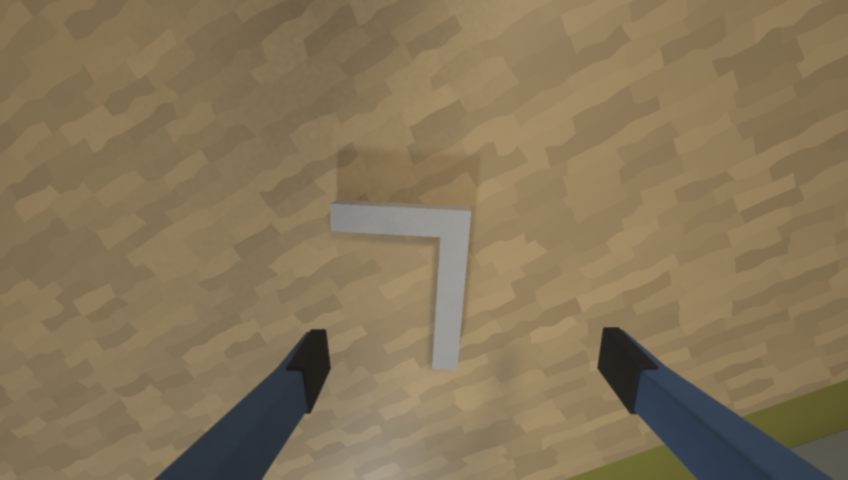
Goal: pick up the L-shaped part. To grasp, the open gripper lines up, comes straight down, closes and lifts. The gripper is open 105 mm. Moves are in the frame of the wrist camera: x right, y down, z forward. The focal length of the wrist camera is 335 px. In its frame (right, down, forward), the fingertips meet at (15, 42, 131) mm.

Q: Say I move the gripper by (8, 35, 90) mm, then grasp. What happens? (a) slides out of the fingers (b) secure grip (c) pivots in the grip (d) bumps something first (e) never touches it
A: b

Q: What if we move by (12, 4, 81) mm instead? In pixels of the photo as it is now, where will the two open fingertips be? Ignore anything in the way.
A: (383, 313) and (550, 312)

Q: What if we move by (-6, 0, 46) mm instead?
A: (342, 320) and (541, 319)

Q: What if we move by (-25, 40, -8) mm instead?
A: (254, 463) and (540, 465)

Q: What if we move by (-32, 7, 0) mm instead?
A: (249, 367) and (517, 366)
